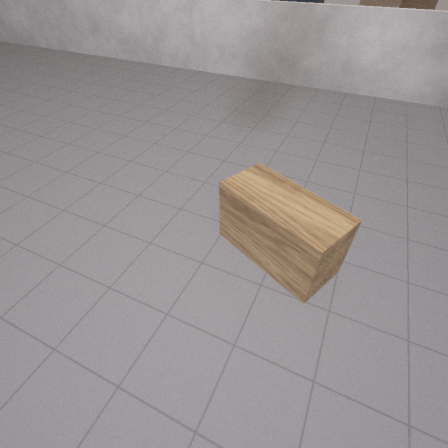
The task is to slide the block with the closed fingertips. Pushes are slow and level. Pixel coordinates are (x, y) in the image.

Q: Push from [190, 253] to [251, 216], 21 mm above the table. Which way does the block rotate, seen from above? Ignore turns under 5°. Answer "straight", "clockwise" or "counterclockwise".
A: clockwise
